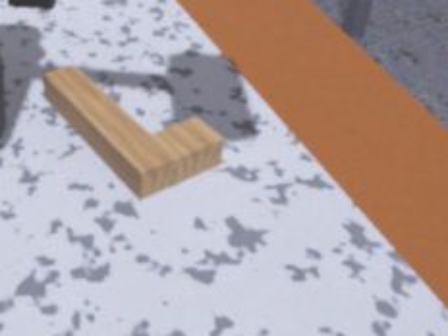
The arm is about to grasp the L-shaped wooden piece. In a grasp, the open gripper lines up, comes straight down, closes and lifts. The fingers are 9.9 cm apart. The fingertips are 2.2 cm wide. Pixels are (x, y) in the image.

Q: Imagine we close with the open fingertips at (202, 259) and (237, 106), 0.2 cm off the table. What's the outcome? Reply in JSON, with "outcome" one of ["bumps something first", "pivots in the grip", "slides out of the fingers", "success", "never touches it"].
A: {"outcome": "slides out of the fingers"}
